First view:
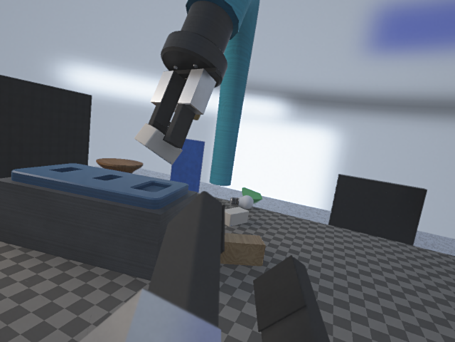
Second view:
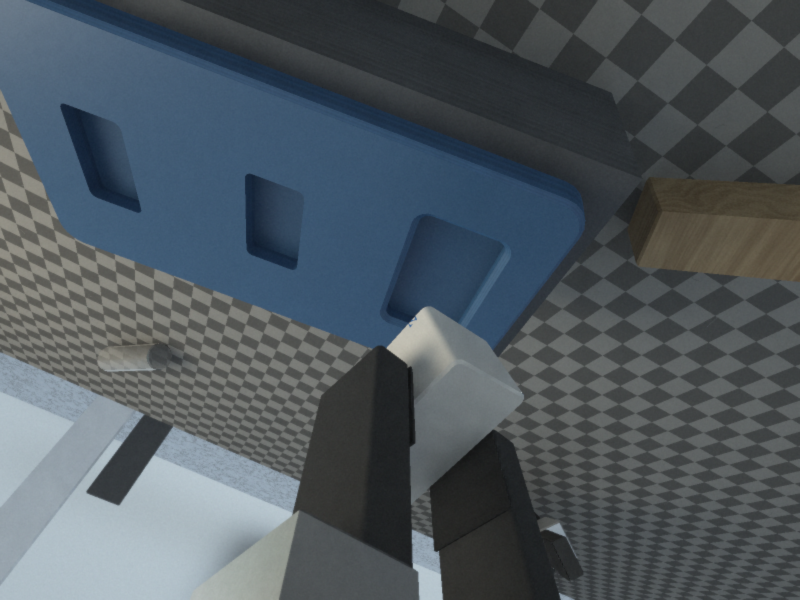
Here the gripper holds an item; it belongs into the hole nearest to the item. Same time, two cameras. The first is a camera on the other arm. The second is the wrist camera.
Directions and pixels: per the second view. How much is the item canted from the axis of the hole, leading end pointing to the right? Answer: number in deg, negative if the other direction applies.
-25.9

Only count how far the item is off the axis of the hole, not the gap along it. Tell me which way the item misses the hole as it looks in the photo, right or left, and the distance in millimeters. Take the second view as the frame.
Left, 3 millimeters

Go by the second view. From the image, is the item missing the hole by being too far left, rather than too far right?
Yes

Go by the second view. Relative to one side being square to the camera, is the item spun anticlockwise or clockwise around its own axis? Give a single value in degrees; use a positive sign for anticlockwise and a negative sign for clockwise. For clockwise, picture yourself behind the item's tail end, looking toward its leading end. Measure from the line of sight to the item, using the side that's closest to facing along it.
34.1

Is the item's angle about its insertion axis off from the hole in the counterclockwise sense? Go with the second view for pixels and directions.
No.

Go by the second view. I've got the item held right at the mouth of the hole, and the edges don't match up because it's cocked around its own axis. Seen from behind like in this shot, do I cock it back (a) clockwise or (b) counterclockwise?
b

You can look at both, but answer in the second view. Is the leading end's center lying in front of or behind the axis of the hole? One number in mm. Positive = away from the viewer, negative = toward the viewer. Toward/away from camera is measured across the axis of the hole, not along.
2

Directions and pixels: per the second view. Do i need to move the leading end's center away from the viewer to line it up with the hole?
no

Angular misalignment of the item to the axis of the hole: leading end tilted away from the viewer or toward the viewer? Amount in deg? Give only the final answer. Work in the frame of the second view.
away, 17.0°

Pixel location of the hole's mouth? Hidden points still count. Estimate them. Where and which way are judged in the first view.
(153, 185)

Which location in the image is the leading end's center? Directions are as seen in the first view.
(153, 152)

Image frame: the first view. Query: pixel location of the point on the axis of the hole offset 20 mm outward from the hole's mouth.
(155, 169)

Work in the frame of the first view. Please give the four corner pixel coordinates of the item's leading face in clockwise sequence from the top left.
(133, 138), (145, 146), (171, 165), (160, 157)

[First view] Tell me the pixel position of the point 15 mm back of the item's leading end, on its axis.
(161, 141)

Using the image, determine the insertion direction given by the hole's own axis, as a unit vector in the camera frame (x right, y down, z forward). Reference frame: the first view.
[-0.14, 0.98, 0.14]

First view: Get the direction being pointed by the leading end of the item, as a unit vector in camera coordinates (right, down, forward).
[-0.57, 0.82, -0.12]

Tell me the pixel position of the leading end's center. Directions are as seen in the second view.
(402, 383)

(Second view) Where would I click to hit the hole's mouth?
(437, 287)

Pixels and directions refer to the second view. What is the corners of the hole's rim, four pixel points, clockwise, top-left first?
(421, 216), (508, 249), (450, 342), (383, 317)

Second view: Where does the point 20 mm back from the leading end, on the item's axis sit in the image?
(423, 440)

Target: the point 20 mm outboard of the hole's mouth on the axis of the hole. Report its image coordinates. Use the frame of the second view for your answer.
(427, 330)

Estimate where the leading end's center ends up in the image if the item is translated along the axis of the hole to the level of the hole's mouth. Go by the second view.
(428, 289)

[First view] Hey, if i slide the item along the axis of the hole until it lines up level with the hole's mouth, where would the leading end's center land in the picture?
(150, 185)

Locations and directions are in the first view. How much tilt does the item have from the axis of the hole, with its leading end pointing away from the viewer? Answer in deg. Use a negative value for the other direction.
-7.0

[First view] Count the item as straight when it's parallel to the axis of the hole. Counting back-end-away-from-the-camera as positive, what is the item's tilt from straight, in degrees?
7.0 degrees
